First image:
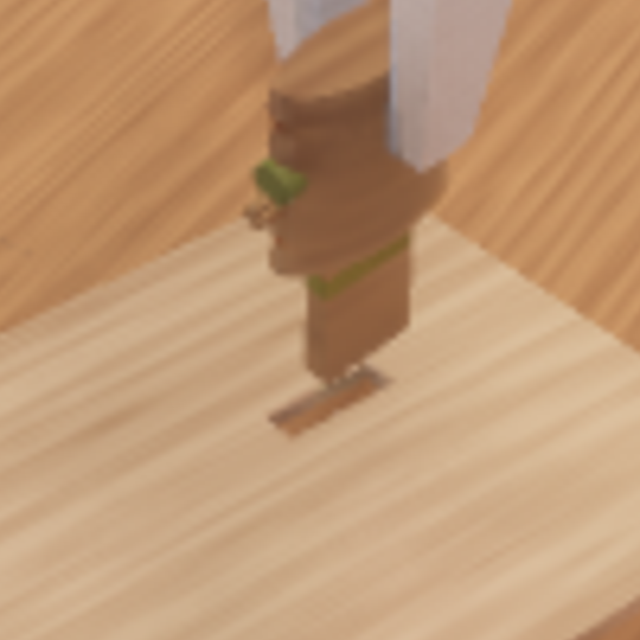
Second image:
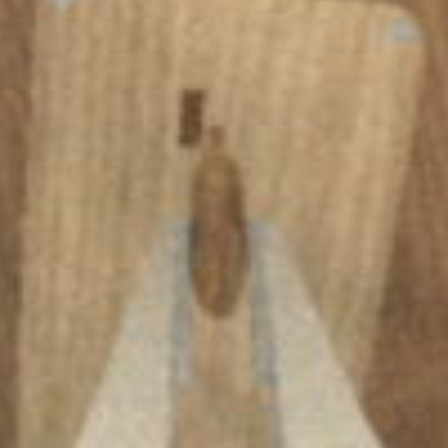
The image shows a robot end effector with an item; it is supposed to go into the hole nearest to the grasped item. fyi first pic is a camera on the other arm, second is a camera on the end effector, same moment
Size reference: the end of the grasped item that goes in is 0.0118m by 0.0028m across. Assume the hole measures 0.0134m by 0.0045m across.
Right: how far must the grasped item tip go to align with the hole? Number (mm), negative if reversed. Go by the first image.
-3
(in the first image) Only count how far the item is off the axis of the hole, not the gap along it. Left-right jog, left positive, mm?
3 mm
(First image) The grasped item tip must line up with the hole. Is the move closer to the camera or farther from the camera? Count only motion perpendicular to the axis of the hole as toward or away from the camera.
farther
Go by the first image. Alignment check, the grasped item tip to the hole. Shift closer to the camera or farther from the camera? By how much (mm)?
5 mm farther
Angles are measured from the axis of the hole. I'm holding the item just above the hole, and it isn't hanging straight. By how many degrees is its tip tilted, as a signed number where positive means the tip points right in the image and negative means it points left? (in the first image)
-3°
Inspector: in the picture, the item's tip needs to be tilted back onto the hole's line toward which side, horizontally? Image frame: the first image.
Right
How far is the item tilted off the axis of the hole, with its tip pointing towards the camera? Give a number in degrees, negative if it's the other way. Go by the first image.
-9
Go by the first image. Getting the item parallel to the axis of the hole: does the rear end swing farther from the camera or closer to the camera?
farther
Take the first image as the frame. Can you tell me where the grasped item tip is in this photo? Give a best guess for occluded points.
(357, 350)
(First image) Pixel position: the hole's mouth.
(328, 398)
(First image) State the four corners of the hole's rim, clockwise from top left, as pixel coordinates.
(264, 416), (365, 362), (392, 381), (291, 436)
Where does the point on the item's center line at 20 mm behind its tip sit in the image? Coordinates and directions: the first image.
(361, 205)
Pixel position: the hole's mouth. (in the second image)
(190, 119)
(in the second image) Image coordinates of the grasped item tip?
(215, 149)
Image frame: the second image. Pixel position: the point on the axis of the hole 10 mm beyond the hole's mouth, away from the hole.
(182, 141)
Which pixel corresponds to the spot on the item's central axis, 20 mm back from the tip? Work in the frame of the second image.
(216, 205)
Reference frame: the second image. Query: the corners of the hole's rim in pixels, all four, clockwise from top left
(182, 88), (205, 91), (199, 150), (176, 147)
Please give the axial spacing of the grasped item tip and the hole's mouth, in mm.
10
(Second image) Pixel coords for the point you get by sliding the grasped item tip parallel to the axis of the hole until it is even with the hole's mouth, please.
(222, 126)
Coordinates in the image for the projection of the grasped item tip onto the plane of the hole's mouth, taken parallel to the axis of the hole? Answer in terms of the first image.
(362, 429)
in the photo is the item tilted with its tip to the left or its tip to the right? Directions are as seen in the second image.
left
